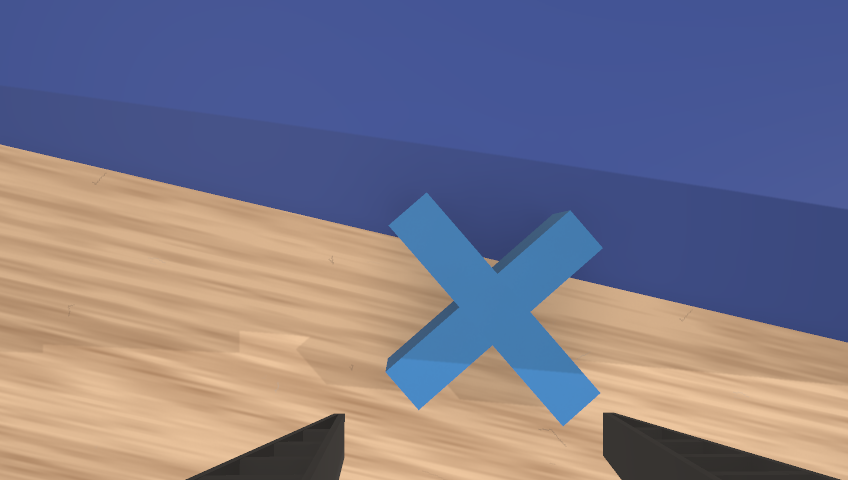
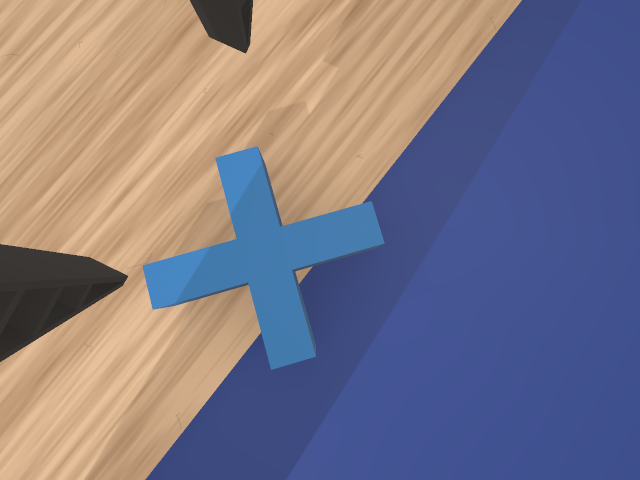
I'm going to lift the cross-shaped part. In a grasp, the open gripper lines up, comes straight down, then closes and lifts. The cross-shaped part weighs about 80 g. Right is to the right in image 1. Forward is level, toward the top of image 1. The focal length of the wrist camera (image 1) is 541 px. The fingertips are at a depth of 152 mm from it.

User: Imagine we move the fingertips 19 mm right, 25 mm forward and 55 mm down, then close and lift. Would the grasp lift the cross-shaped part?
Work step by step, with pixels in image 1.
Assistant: Open fingertips: (410, 318) and (599, 319)
Their height above the table: 27 mm
Way in: clear.
Between the pads: nothing. They close 2 mm short of it.
Answer: No.
